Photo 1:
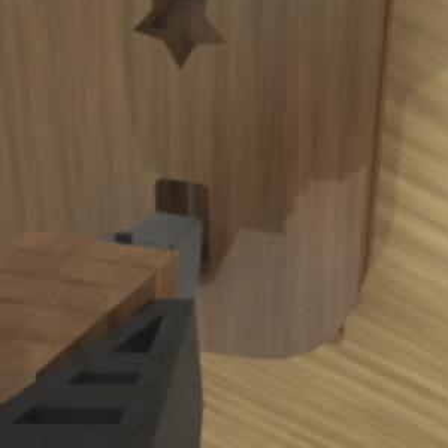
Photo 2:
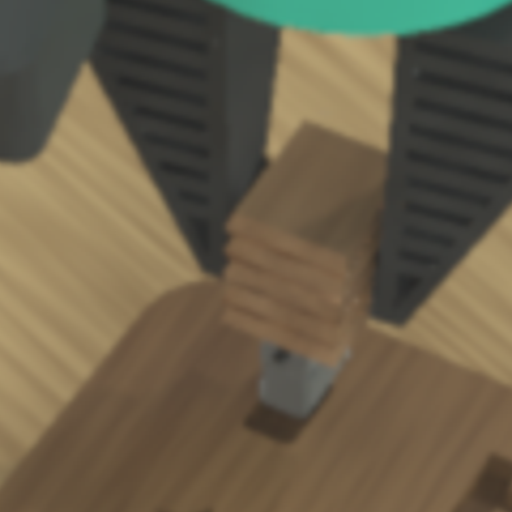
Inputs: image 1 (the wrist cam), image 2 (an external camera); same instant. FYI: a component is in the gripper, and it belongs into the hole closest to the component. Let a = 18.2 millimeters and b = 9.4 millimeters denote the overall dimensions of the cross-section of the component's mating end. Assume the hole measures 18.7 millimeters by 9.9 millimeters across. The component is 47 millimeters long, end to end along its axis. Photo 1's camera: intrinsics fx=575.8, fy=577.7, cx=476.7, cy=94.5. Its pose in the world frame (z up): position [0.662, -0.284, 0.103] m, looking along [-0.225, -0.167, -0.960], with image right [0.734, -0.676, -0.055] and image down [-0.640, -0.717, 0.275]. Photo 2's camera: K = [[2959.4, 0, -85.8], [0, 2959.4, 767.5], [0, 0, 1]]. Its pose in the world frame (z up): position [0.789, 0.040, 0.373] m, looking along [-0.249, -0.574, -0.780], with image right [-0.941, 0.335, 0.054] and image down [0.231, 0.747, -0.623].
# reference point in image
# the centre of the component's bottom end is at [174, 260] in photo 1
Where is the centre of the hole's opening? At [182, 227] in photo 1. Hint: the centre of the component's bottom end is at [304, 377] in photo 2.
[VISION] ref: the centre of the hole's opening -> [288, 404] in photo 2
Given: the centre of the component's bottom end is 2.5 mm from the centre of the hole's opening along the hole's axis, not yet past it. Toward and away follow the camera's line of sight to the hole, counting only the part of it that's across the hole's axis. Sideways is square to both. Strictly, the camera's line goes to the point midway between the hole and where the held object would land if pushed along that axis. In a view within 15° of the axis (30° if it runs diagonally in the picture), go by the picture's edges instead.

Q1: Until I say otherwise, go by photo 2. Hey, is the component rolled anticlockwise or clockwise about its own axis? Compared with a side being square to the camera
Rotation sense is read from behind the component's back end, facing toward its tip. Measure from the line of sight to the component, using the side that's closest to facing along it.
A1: Clockwise
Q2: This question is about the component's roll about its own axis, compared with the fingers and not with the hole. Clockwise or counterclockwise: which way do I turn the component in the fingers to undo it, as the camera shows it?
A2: counterclockwise
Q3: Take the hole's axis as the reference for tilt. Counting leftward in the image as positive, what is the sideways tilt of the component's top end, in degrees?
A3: 4.2°
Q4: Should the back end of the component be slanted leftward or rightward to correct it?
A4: It should be slanted rightward.
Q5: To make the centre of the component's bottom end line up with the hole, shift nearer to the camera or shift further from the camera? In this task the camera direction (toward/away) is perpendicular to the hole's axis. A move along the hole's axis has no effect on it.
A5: Nearer
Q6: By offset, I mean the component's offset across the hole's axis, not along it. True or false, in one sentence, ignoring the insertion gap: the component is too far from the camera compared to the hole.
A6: True, it is too far from the camera.
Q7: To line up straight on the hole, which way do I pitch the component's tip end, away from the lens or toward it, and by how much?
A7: Toward the lens, 6.2°
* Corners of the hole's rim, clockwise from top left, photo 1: [154, 177], [209, 184], [209, 276], [157, 268]
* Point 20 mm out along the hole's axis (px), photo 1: [109, 295]
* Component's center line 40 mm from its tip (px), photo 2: [321, 215]
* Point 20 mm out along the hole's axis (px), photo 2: [306, 320]
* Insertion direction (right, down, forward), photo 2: [-0.05, 0.62, 0.78]
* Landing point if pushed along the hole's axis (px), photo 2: [302, 387]
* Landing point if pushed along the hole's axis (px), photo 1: [182, 253]
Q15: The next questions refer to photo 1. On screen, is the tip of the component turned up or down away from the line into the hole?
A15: down
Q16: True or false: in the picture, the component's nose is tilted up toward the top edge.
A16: False
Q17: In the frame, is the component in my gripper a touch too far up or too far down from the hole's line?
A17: down
